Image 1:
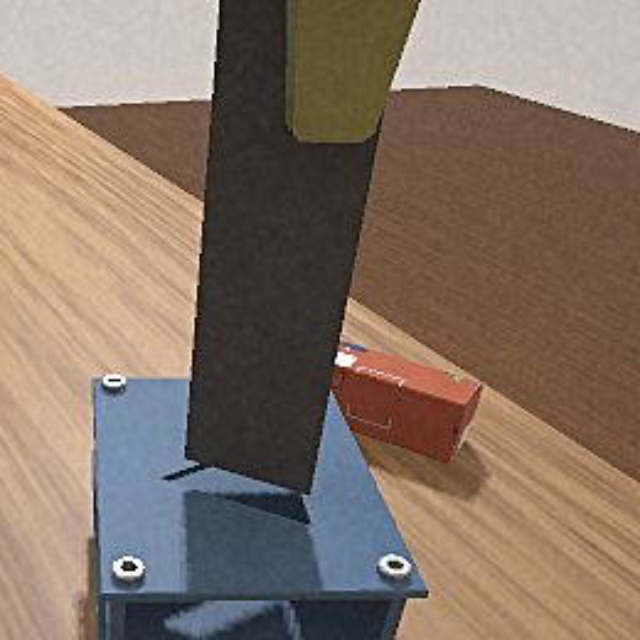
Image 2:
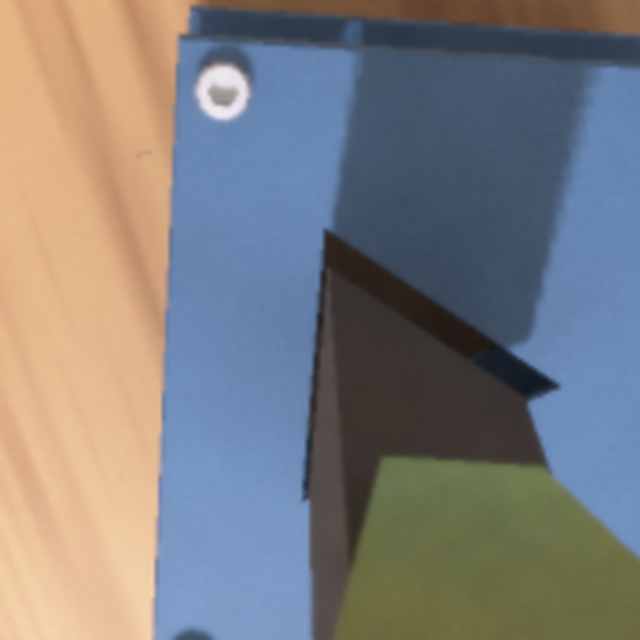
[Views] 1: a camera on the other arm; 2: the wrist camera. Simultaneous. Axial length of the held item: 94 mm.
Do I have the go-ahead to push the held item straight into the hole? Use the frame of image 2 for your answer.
Yes. It's lined up and straight, so slide it straight in.
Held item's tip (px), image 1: [259, 458]
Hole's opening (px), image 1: [250, 477]
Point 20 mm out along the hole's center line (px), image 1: [261, 398]
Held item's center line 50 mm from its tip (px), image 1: [291, 226]
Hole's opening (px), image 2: [395, 375]
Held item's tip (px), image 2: [386, 388]
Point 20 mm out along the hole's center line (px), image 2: [404, 435]
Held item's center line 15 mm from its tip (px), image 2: [393, 434]
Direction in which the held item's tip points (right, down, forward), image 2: [0.04, -0.45, 0.89]
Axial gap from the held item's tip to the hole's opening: 5.2 mm
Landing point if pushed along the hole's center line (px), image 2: [385, 374]
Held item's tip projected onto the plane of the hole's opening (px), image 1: [256, 478]
